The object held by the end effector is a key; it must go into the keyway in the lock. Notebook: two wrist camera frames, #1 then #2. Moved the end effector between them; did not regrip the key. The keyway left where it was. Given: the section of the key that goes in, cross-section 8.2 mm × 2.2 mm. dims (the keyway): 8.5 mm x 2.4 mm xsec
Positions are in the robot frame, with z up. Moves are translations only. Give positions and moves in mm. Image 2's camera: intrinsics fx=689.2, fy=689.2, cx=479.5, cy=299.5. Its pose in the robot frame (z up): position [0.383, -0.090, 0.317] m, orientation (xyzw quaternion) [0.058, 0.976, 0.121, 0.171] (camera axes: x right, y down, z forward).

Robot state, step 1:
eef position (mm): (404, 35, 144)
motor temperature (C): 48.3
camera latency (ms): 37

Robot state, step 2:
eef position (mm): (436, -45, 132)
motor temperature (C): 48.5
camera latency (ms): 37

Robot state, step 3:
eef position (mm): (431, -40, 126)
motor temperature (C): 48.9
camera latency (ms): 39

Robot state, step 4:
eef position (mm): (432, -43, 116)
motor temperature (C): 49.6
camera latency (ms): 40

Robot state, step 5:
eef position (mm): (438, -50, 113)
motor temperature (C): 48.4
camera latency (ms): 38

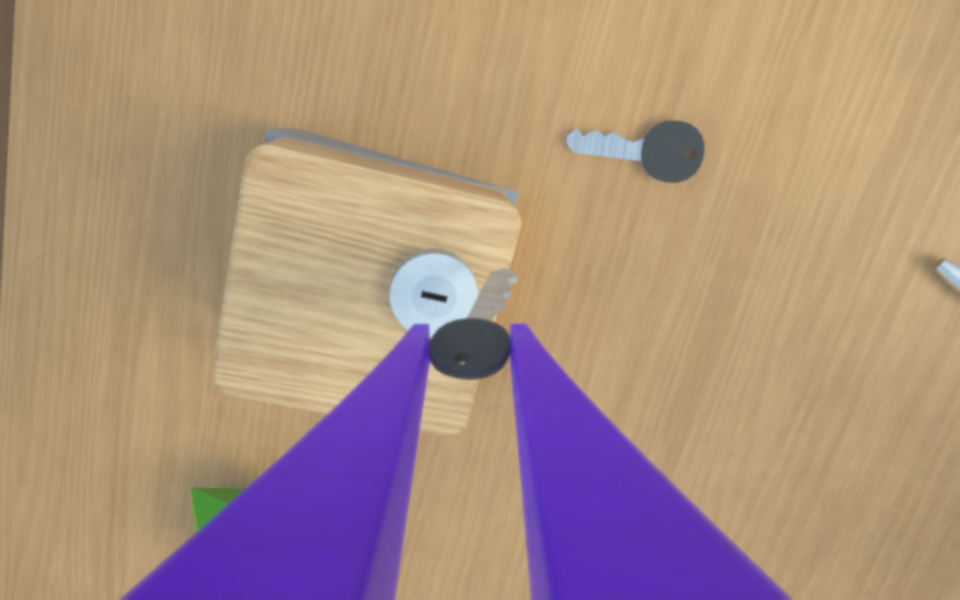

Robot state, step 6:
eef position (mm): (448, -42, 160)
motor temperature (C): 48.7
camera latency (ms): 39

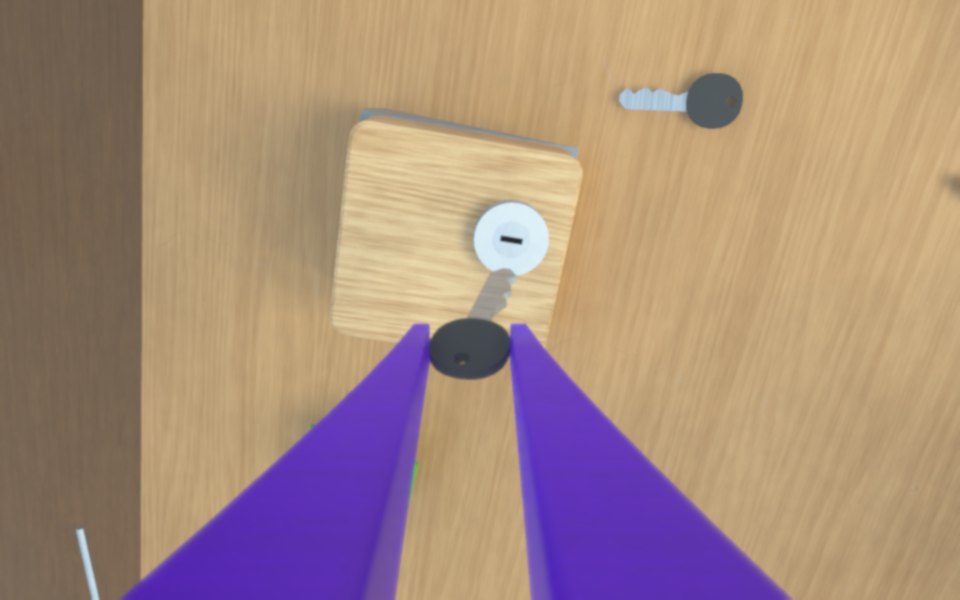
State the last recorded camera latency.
39 ms
